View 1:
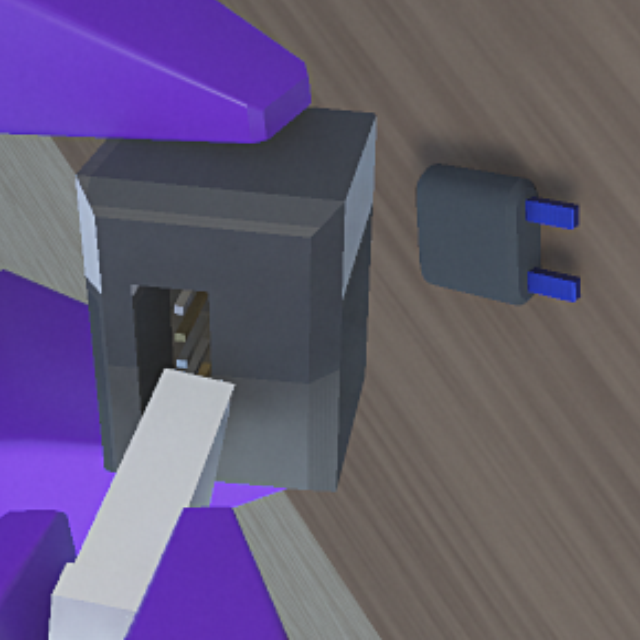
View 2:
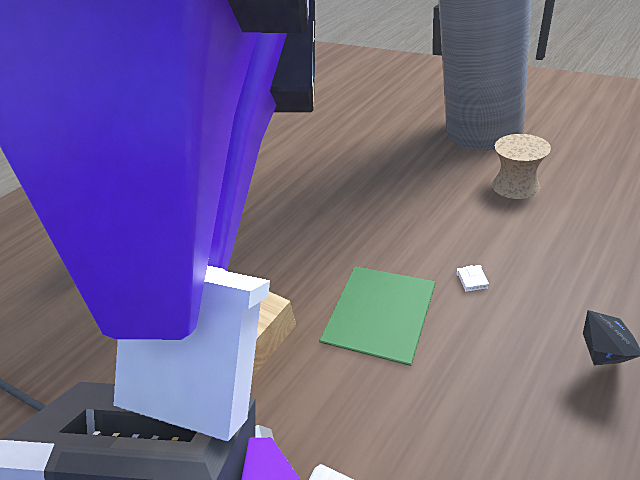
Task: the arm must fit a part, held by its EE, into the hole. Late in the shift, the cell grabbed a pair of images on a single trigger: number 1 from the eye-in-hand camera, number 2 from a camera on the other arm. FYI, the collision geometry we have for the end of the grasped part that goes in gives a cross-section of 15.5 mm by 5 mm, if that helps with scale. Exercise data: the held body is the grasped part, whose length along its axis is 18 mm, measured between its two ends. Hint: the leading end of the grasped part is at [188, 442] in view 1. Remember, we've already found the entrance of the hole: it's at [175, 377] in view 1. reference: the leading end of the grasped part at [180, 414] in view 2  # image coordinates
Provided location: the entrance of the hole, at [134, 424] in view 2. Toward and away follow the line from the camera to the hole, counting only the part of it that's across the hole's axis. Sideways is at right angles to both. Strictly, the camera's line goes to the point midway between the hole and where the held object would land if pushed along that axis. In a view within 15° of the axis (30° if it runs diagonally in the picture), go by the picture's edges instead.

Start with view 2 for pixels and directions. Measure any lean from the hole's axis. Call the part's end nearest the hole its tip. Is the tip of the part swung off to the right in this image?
No.
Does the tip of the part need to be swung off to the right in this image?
Yes.
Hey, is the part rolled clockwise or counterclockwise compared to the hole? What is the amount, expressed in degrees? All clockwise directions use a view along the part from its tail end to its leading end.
clockwise, 11 degrees
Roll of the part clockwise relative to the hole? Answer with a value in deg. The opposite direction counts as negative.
+11
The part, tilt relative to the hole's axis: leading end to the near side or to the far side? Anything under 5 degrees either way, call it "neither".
neither
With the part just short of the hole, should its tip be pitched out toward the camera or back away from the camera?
Out toward the camera
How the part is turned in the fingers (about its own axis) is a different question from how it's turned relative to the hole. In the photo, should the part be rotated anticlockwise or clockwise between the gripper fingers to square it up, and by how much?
It should be rotated 16° anticlockwise between the fingers.
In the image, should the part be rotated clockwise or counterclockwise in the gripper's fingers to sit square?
counterclockwise
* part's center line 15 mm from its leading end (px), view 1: [112, 633]
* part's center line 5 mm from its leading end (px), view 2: [184, 376]
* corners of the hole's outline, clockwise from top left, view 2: [58, 432], [85, 408], [206, 417], [190, 442]
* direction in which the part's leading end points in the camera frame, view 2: [-0.13, 0.98, 0.16]
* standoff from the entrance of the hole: 1.0 mm
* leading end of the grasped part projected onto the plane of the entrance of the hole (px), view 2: [180, 422]
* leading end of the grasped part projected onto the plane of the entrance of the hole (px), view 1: [193, 433]
